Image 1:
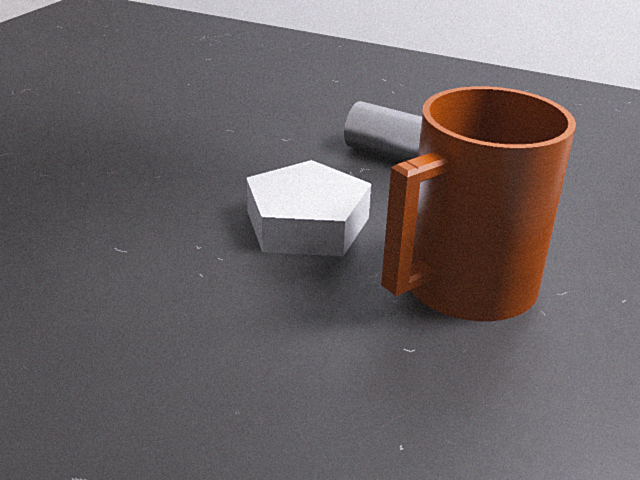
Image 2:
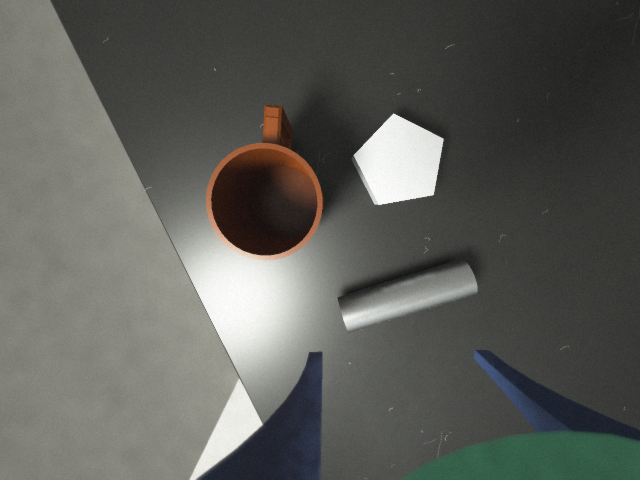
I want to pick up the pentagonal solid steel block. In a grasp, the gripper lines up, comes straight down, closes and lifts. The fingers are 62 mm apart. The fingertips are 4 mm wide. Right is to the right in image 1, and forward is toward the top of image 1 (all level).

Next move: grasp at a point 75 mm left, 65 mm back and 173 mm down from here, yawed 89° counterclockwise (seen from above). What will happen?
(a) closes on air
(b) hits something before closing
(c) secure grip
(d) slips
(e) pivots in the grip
d

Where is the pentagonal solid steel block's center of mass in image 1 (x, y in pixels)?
(306, 208)
